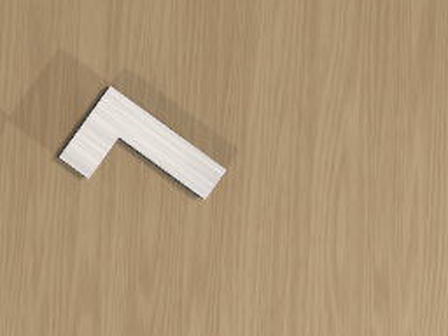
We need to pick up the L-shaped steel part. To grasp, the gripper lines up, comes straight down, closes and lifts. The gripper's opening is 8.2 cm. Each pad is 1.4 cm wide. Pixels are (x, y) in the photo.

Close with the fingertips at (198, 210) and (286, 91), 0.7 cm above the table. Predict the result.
A finger catches its edge, and pushes it aside.
